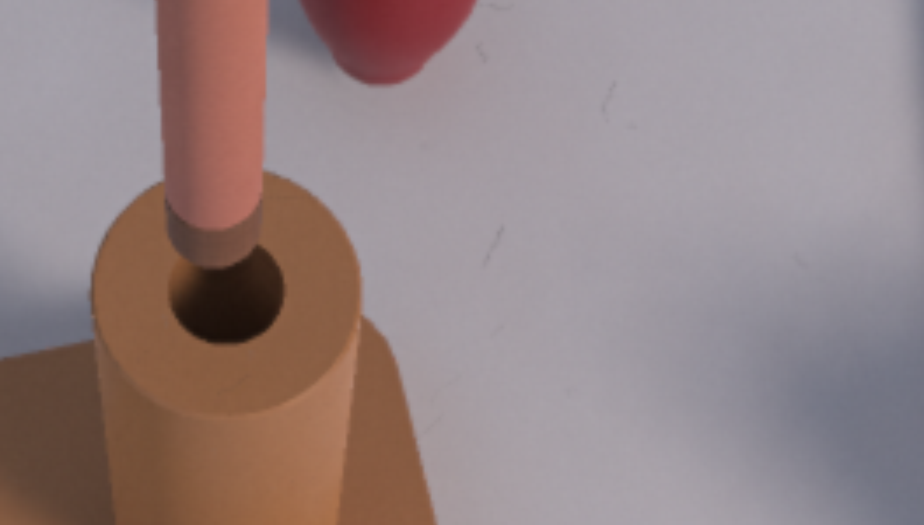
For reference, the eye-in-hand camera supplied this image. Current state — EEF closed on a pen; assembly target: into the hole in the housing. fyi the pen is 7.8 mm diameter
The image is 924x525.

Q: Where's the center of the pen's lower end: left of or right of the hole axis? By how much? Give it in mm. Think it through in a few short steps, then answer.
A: Lower end at [213, 227], hole at [226, 290]
Gap along the axis ≈ 15.7 mm
Pushed straight in, it lands at [214, 295]
Its miss has a component of 11.8 px left
Scale that way ≈ 11.5 px/mm
Offset = 11.8 / 11.5 = 1.0 mm
=> 1.0 mm left
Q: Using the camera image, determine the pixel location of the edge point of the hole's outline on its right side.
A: [284, 289]
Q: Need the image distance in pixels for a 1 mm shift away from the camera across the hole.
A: 10.8
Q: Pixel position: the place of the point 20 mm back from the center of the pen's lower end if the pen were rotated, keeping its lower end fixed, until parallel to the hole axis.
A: [213, 129]
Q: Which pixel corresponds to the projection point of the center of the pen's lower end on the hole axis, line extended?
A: [226, 222]
